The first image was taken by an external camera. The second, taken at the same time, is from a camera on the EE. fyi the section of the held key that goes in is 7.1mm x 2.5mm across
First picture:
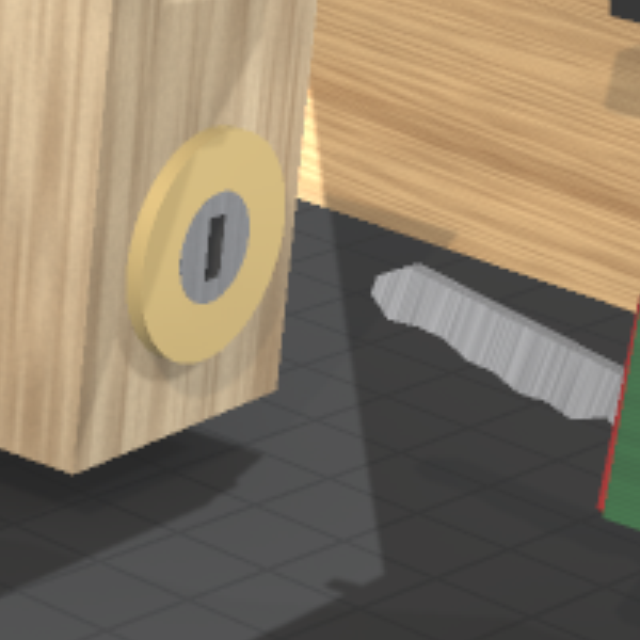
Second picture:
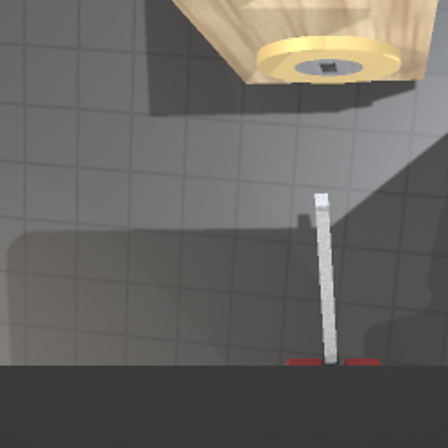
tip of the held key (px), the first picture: (379, 282)
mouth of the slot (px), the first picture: (214, 247)
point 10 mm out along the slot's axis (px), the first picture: (287, 270)
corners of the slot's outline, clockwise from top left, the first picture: (210, 218), (225, 213), (219, 276), (204, 282)
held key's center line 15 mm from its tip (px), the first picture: (494, 341)
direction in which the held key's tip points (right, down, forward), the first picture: [-0.75, -0.48, 0.46]
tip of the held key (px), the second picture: (321, 192)
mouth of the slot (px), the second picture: (328, 67)
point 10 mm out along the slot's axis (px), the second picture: (328, 123)
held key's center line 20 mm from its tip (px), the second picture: (327, 294)
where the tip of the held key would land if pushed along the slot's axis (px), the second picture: (321, 65)
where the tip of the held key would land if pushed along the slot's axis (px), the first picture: (210, 231)
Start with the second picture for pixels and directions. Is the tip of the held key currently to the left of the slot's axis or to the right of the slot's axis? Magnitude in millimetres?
1 mm left
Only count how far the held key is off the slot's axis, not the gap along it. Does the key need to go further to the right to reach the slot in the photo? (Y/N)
Y
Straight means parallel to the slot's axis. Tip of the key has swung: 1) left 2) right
1
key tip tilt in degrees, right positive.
-4
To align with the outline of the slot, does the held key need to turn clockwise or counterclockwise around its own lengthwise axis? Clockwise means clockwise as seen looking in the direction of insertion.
counterclockwise
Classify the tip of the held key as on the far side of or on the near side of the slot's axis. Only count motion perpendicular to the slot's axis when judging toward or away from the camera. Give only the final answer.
near side
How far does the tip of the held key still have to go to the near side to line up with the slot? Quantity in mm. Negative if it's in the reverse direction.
-2
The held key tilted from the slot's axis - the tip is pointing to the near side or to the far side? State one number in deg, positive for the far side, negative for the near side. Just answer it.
-11
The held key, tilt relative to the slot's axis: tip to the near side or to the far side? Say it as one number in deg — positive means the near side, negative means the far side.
11
